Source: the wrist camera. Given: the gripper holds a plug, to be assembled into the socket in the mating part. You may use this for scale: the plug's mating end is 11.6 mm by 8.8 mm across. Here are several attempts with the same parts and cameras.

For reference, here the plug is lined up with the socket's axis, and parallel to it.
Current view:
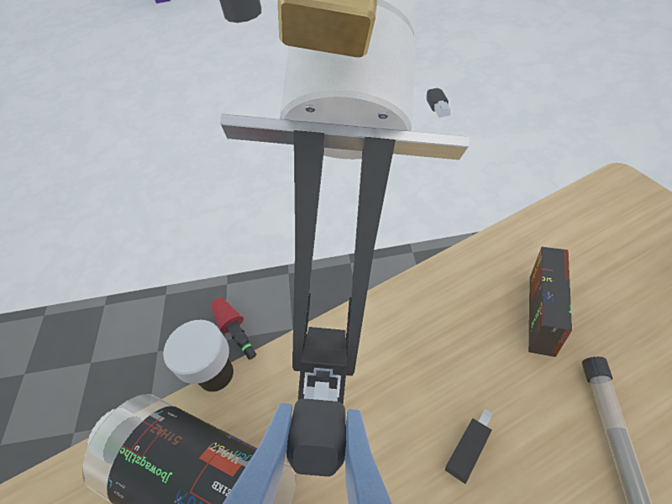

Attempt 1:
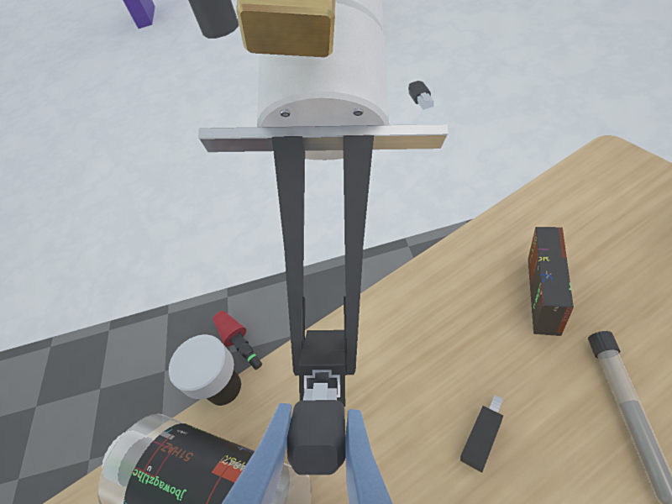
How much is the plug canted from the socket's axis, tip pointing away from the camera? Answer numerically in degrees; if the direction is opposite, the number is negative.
0
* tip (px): (321, 397)
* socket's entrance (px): (322, 386)

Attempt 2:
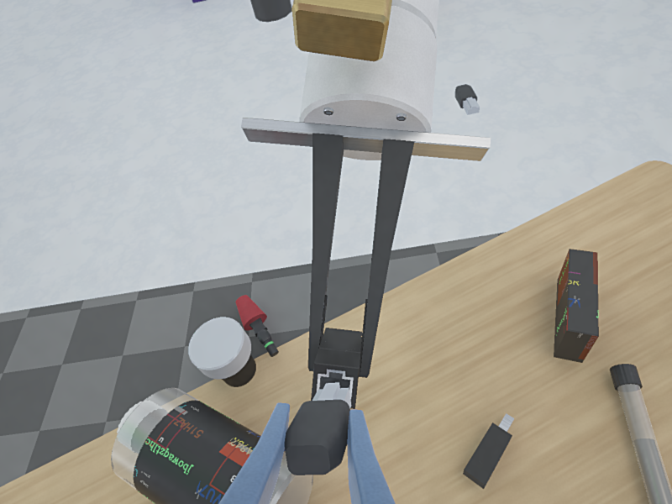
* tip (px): (334, 397)
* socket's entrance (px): (334, 386)

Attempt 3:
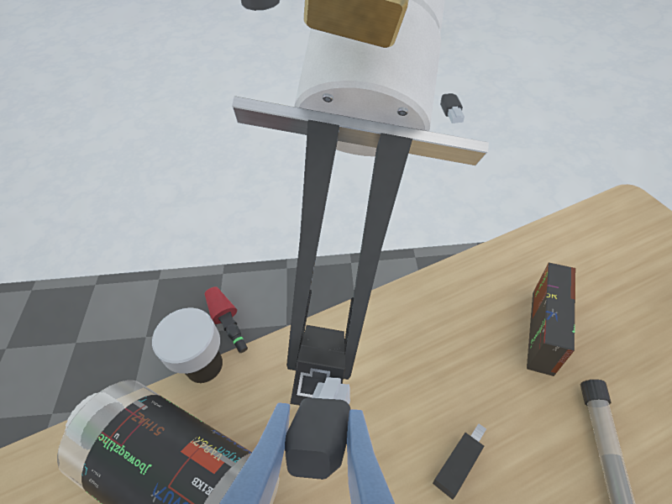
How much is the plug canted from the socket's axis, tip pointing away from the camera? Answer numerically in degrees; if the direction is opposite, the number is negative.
-6
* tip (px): (334, 391)
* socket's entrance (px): (317, 386)

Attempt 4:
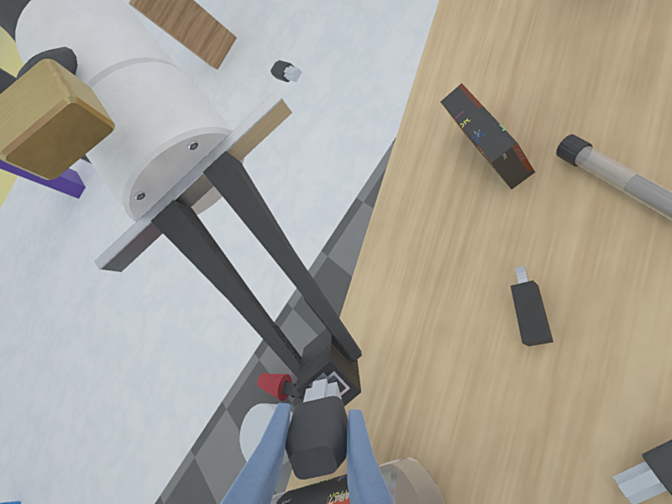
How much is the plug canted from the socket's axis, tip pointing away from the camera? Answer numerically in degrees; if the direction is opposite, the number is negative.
-2
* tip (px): (323, 393)
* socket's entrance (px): (328, 391)

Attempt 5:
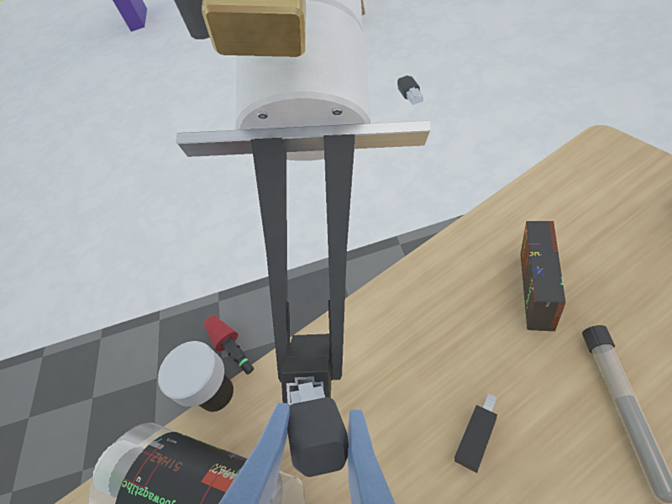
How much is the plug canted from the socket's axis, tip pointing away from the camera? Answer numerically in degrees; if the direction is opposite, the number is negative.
3
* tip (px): (306, 397)
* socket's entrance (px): (305, 393)

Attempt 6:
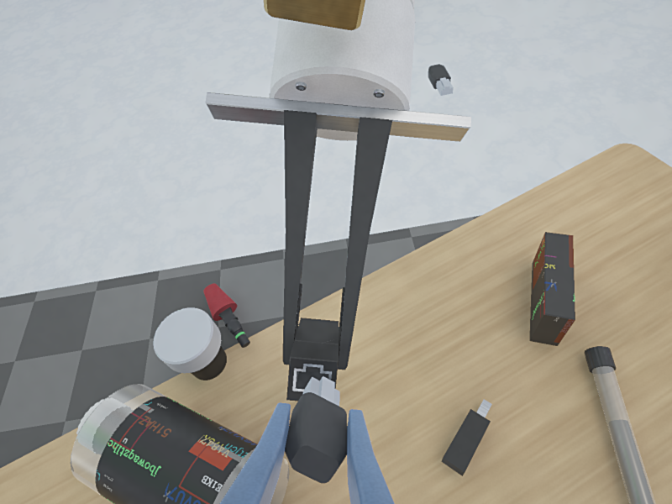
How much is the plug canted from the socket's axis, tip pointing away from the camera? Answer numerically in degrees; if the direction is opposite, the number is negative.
-2
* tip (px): (321, 390)
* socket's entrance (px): (312, 381)

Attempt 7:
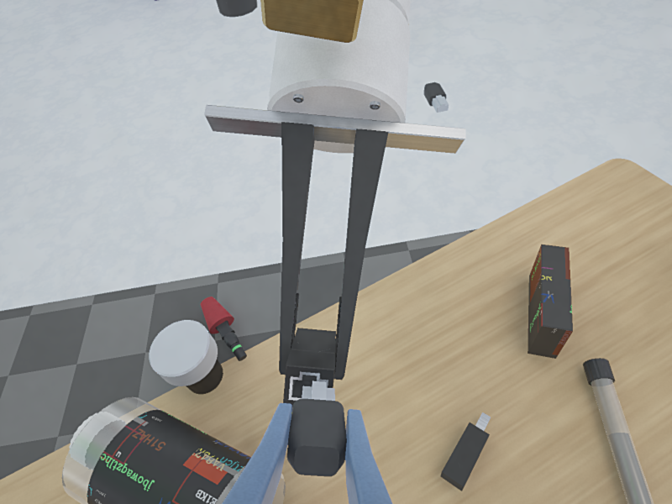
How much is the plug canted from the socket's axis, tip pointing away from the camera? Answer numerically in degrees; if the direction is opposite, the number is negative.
0
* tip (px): (318, 395)
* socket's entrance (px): (308, 389)
